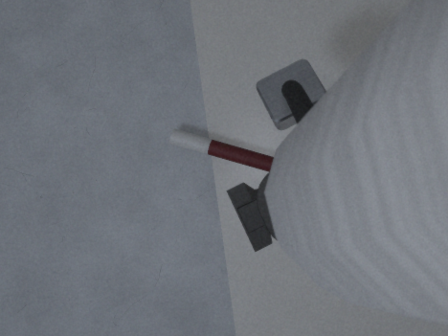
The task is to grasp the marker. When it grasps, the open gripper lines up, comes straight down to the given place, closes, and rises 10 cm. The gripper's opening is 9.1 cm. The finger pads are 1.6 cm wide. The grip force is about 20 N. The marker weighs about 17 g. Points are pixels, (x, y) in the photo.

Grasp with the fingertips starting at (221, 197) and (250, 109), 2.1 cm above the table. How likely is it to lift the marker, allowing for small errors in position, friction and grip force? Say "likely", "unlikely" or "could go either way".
unlikely
